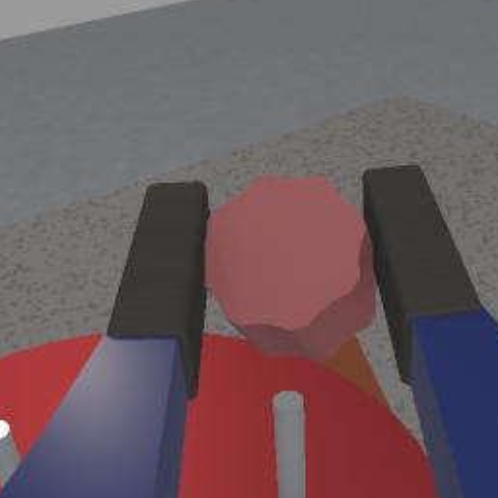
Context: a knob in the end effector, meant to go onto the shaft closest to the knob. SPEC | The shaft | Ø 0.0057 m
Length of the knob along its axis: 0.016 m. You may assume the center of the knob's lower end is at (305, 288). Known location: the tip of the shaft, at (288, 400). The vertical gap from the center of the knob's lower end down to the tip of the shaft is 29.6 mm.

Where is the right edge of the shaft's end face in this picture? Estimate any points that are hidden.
(303, 400)
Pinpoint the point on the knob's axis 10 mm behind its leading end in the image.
(290, 264)
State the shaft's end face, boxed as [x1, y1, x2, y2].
[273, 390, 303, 410]
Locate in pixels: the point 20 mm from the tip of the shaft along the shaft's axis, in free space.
(285, 318)
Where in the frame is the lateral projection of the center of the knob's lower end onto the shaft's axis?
(283, 272)
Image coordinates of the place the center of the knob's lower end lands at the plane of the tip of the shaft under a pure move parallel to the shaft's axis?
(308, 417)
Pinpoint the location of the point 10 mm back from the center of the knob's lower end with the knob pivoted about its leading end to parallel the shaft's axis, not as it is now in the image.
(304, 235)
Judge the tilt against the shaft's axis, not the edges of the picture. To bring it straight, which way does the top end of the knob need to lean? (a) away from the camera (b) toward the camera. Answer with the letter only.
a
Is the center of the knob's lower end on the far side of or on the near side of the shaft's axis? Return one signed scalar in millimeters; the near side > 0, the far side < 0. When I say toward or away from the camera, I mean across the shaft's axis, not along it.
4.8
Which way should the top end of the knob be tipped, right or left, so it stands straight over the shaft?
It should be tipped right.
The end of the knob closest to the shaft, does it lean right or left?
It leans right.
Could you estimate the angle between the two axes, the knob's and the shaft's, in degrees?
35
